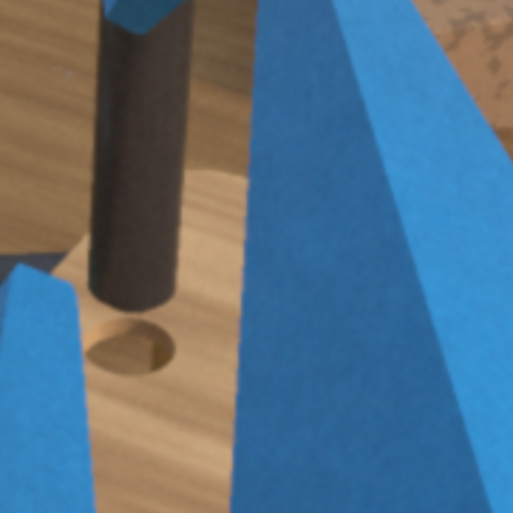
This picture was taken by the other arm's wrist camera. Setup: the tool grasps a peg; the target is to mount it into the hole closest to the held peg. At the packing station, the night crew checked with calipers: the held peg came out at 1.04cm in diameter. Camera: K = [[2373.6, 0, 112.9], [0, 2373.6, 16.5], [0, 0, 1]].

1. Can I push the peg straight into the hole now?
Yes. It's lined up and straight, so push it straight in.
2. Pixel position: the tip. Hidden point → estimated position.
x=131, y=292
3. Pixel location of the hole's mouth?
x=129, y=346
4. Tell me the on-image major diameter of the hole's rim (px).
93 px
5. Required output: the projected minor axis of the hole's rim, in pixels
58 px
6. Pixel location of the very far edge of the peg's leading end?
x=132, y=272
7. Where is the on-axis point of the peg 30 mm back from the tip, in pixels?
x=143, y=73
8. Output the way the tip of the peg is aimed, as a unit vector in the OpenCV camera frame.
[-0.04, 0.86, 0.50]
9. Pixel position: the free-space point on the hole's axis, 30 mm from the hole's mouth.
x=140, y=132
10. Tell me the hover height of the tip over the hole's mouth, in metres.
0.0078 m
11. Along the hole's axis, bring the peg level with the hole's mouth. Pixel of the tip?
x=128, y=345
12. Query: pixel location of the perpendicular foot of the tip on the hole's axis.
x=132, y=293
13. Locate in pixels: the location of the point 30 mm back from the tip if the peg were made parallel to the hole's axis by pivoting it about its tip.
x=143, y=73
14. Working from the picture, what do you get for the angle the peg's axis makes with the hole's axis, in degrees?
0 degrees
